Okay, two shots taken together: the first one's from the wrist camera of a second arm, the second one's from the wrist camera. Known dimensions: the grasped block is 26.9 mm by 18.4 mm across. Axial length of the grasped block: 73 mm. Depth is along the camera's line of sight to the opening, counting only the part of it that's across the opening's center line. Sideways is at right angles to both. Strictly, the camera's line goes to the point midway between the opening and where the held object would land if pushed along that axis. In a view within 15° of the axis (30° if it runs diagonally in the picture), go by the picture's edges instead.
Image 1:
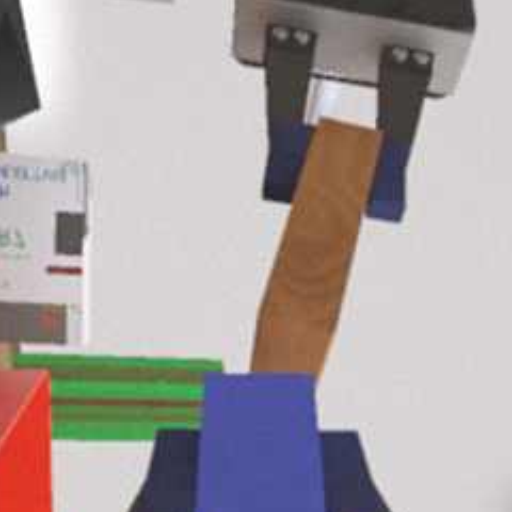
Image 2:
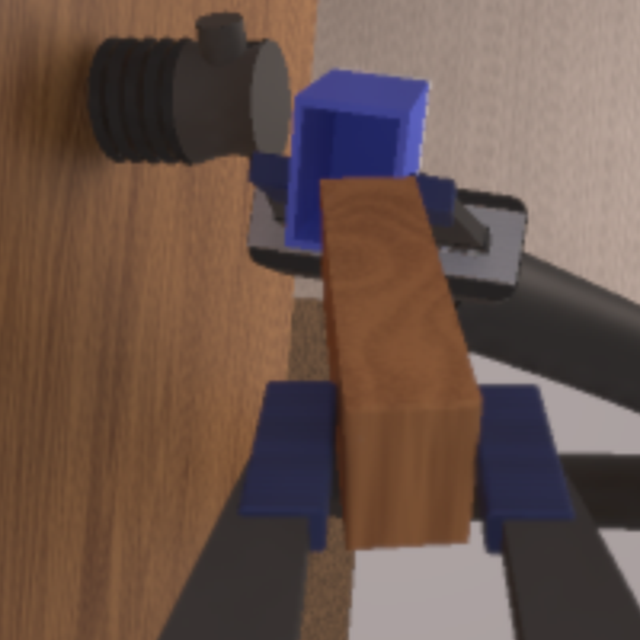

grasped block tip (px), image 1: (288, 356)
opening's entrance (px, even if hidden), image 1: (257, 419)
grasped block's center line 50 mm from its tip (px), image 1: (327, 214)
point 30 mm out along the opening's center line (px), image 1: (256, 331)
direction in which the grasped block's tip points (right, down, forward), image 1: [-0.25, 0.84, -0.48]
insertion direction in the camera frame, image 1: [0.01, 0.78, -0.63]
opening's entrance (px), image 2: (345, 181)
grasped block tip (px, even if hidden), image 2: (366, 237)
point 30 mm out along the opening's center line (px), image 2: (317, 219)
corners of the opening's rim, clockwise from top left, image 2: (302, 106), (400, 119), (385, 252), (293, 239)
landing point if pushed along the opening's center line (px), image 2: (376, 219)
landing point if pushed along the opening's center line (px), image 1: (290, 400)

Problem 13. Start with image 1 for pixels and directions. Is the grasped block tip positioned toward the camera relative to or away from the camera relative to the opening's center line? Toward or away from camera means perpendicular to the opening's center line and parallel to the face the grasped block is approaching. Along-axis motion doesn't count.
toward

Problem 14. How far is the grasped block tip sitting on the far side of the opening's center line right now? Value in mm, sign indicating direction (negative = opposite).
-6.8

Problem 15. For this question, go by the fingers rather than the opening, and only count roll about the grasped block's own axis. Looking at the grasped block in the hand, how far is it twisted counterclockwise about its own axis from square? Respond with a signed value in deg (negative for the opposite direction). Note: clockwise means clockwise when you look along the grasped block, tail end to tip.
0

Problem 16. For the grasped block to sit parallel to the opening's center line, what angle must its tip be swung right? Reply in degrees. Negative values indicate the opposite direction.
15

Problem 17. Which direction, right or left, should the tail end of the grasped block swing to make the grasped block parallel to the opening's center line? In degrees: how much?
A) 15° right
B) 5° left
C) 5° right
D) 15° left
D

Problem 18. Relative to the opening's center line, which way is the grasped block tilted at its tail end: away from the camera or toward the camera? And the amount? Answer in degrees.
toward, 9°

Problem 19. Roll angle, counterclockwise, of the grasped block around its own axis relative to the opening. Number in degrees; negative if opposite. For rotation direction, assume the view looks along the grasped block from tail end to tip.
5
